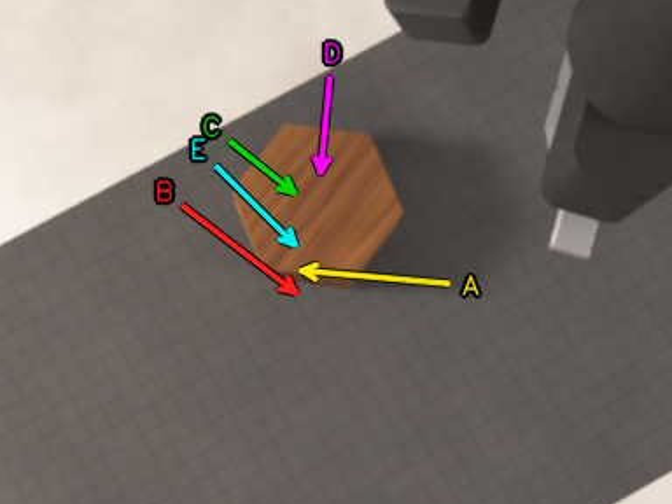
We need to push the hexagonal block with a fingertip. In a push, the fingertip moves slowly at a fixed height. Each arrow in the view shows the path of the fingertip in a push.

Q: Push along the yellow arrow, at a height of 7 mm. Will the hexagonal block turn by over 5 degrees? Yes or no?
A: Yes

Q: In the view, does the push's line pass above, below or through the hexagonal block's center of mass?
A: Below it

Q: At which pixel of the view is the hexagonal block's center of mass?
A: (316, 207)

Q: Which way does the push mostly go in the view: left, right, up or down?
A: left
